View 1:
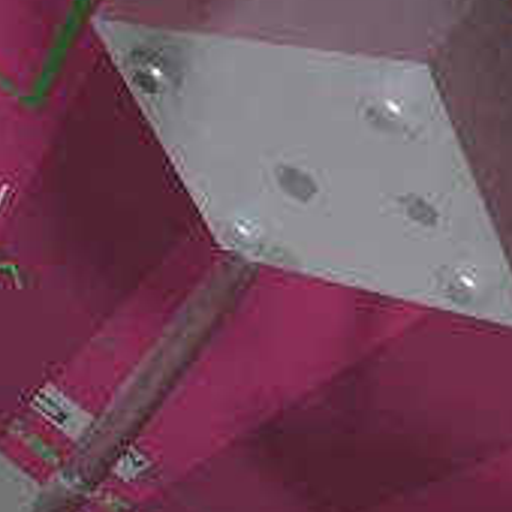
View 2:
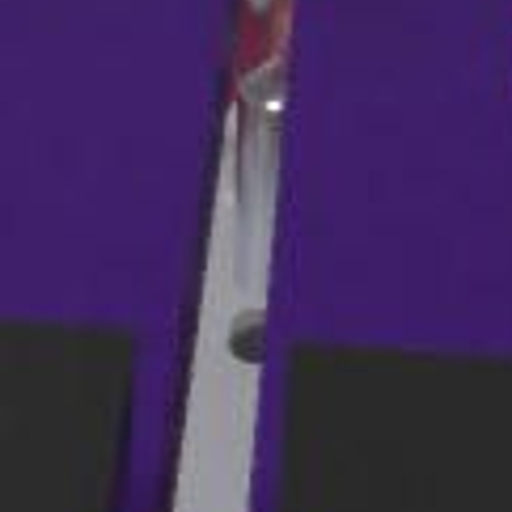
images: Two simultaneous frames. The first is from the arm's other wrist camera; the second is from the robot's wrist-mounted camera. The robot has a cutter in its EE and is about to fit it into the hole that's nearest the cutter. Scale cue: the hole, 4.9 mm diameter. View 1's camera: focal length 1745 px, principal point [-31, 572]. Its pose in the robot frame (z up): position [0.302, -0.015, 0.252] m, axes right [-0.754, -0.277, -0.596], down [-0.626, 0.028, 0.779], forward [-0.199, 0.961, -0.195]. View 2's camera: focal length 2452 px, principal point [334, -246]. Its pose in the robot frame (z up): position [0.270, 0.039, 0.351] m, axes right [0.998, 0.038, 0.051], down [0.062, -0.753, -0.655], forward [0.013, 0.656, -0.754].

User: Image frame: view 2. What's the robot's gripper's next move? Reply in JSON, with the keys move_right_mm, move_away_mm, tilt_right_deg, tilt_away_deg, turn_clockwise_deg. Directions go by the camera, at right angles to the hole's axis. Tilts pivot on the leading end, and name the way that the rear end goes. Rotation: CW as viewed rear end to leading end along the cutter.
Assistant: {"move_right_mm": 0.2, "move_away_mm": 0.0, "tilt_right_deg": 0, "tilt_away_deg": 0, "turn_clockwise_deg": 0}
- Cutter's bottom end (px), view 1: [241, 261]
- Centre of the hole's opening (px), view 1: [297, 184]
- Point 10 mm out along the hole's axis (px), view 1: [236, 264]
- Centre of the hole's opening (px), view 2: [256, 335]
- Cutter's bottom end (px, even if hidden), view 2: [257, 276]
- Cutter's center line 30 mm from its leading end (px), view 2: [269, 56]
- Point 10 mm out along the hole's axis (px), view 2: [260, 273]
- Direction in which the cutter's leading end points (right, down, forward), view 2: [-0.05, 0.66, 0.75]
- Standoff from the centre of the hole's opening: 9 mm
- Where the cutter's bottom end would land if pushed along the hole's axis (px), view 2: [253, 335]
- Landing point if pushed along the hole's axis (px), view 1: [298, 185]

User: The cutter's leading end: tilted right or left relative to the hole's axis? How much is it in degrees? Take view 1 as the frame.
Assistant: 0°
